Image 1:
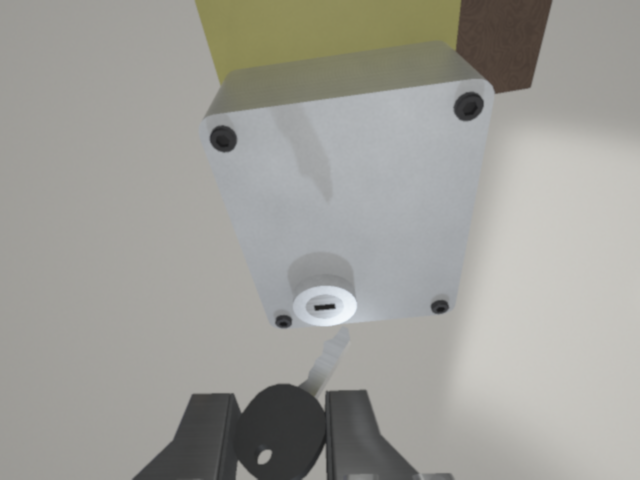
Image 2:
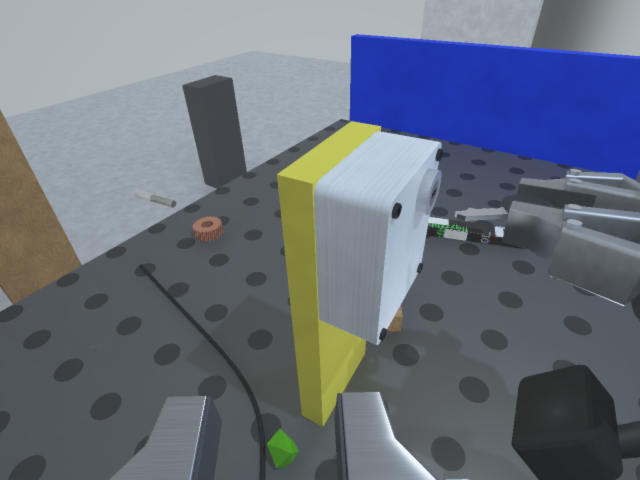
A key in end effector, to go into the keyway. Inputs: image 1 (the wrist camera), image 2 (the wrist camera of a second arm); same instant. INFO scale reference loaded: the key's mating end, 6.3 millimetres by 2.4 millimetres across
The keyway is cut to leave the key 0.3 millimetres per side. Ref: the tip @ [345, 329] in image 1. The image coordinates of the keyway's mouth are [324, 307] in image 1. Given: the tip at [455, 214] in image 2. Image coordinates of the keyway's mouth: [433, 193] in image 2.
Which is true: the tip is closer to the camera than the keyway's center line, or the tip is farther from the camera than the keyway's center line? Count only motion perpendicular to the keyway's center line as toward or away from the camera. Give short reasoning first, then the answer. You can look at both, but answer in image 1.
Image 1: tip at [345, 329], keyway at [324, 307]
Image 2: tip at [455, 214], keyway at [433, 193]
Let g be the gap along the axis, d the offset away from image 1's camera, and s the offset to the right in image 1
s ≈ 5.9 mm
In image 1 it looks 6.5 mm out along the axis: 0.79 g + 0.61 d - 0.02 s = 6.5
In image 2 it looks 6.8 mm across the axis (down is positive): -0.9 d + 0.44 s = 6.8
Solving: g = 12.0 mm, d = -4.7 mm
Answer: Closer
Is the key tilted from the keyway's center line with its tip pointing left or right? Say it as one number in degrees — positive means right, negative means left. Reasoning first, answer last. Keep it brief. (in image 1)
Tip at [345, 329]
30 mm back along its center line: [284, 425]
If it were straight, that would be at [355, 443]
The difference has a component of 70.9 px left
At about 4.32 px/mm, that's 70.9 / 4.32 = 16.4 mm
Its back end leans asin(16.4 / 30) = 33° that way, so its tip points right
Answer: 33
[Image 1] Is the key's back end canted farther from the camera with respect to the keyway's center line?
Yes
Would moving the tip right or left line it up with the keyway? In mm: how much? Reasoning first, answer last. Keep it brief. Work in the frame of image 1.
Tip at [345, 329], keyway at [324, 307]
Gap along the axis ≈ 12.0 mm
Pushed straight in, it lands at [343, 296]
Its miss has a component of 18.8 px right
Scale that way ≈ 3.17 px/mm
Offset = 18.8 / 3.17 = 5.9 mm
Answer: 5.9 mm left
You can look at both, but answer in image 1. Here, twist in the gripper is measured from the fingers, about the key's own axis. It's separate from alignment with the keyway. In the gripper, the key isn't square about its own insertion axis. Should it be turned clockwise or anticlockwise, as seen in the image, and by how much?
clockwise, 11°
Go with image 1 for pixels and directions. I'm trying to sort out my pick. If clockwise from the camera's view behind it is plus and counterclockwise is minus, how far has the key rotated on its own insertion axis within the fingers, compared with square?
-11°
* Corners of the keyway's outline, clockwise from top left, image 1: [313, 305], [335, 303], [336, 308], [314, 310]
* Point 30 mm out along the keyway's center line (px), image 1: [328, 400]
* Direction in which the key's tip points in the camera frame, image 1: [0.53, -0.62, 0.58]
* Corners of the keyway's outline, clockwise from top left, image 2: [436, 186], [435, 192], [431, 199], [432, 193]
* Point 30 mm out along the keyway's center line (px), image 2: [505, 210]
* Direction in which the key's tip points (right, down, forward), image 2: [-1.00, 0.06, -0.02]
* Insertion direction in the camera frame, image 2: [-0.86, -0.28, 0.43]
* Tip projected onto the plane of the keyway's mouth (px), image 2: [428, 207]
